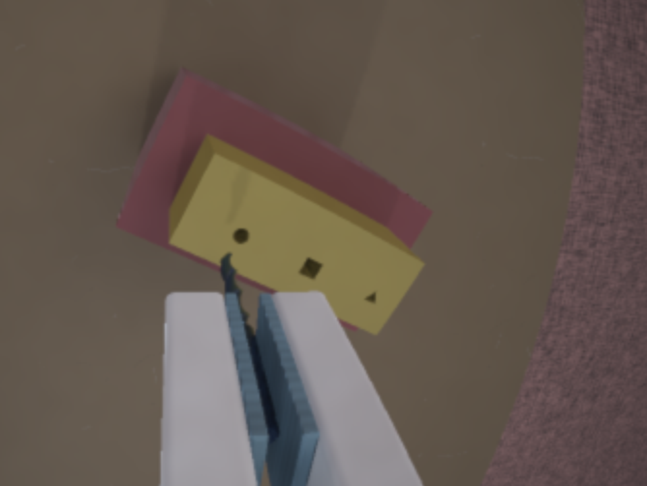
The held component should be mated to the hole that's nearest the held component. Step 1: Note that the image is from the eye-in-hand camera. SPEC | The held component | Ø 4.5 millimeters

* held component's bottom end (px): (226, 258)
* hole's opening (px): (241, 235)
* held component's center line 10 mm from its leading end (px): (229, 273)
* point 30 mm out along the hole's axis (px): (257, 282)
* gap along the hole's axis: 7.3 mm
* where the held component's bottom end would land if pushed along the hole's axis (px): (223, 248)
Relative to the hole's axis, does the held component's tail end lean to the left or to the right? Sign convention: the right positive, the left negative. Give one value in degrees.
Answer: 0.0
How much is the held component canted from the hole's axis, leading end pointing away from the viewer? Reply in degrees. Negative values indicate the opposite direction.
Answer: 0.0
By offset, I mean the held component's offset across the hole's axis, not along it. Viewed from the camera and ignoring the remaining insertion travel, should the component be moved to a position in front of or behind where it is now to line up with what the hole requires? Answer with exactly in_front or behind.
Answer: in_front
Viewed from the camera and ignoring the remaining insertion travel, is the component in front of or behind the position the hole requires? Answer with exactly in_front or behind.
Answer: behind
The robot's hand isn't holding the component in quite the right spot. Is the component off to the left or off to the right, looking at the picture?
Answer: It's off to the left.
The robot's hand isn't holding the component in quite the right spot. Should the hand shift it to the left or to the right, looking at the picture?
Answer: It should shift it to the right.
